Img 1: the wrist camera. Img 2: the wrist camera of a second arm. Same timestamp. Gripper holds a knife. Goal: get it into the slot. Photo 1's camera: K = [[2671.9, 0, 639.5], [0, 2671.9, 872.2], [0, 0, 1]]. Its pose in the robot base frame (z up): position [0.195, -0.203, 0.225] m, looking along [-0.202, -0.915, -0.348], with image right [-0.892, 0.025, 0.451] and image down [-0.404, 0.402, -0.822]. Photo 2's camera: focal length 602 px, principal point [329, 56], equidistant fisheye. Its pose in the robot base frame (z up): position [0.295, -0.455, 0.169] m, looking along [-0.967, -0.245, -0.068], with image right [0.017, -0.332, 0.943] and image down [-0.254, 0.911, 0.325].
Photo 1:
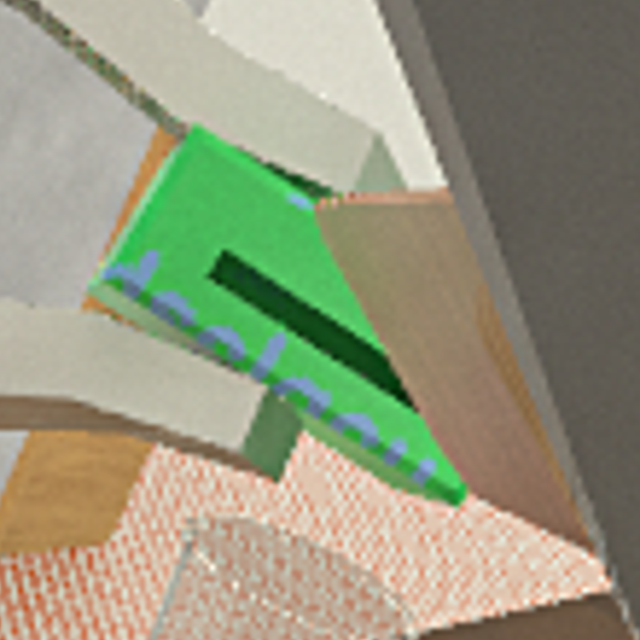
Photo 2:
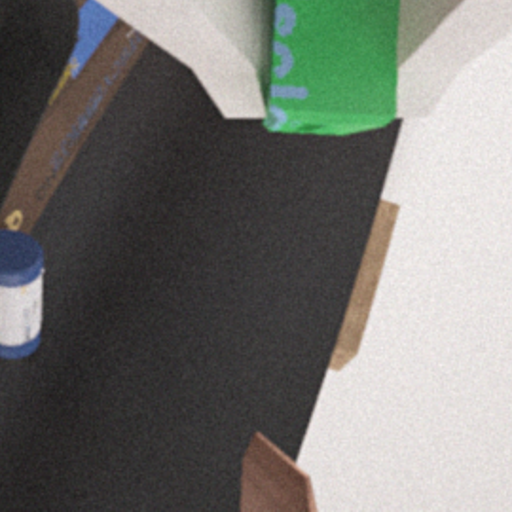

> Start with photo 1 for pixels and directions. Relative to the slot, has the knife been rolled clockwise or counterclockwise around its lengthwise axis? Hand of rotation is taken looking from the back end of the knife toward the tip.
clockwise

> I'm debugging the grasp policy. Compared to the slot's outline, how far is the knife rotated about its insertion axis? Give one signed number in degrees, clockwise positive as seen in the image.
28°

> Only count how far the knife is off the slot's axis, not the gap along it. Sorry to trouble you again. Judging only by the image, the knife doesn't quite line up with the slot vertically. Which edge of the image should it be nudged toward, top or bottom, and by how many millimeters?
Top, 1 mm

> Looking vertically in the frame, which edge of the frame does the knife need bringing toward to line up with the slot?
The top edge

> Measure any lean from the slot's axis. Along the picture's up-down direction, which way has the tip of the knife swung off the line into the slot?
Upward

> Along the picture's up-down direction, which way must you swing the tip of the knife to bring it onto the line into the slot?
Downward
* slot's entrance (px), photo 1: [328, 336]
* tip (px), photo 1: [387, 343]
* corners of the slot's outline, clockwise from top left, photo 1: [224, 247], [447, 394], [429, 422], [206, 276]
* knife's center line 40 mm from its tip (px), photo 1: [491, 371]
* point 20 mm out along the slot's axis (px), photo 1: [355, 334]
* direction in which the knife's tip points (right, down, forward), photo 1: [-0.26, -0.23, 0.94]
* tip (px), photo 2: [280, 453]
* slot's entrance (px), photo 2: [307, 128]
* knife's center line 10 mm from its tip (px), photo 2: [277, 495]
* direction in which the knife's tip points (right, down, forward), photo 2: [0.08, -0.99, 0.13]
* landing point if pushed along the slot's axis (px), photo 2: [293, 127]
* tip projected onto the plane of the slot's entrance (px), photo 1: [298, 347]
